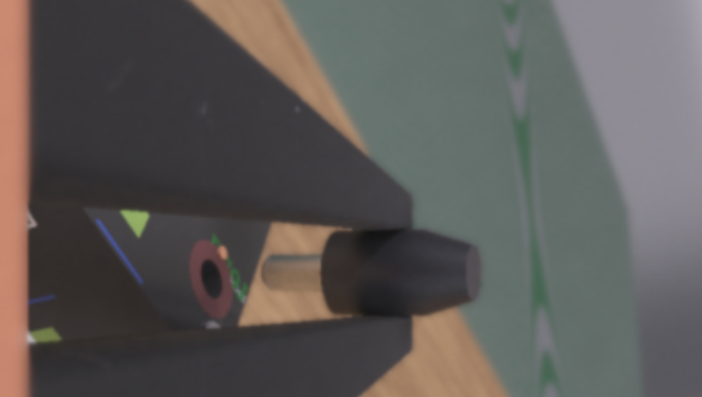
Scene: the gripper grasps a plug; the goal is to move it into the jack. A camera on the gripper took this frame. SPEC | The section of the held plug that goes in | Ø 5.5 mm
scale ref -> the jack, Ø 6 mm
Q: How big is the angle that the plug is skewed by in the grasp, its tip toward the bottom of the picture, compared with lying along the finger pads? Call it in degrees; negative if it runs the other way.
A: 0

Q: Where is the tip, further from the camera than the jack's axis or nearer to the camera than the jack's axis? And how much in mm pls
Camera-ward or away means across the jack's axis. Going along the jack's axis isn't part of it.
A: Further, 0.4 mm

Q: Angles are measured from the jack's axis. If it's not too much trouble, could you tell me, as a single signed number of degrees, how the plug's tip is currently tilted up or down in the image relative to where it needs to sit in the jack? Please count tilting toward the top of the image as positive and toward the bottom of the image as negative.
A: +12°

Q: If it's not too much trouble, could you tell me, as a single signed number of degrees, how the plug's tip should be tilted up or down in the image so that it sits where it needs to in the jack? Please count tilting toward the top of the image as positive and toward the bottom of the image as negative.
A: -12°

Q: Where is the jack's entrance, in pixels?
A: (211, 279)

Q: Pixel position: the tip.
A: (266, 272)

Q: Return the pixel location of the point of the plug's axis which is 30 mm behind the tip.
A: (466, 272)

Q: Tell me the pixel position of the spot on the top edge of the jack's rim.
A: (206, 259)

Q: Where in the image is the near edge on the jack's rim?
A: (201, 281)

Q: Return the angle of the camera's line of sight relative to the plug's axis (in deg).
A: 64 degrees

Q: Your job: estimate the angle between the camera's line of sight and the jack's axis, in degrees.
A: 61 degrees

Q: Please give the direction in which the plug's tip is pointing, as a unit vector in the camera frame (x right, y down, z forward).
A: [-0.96, 0.00, 0.27]

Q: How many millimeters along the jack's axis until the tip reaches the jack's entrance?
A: 8.6 mm

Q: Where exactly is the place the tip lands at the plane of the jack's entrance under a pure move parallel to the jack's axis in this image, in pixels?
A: (214, 284)

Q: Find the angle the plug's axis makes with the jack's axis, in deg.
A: 12 degrees
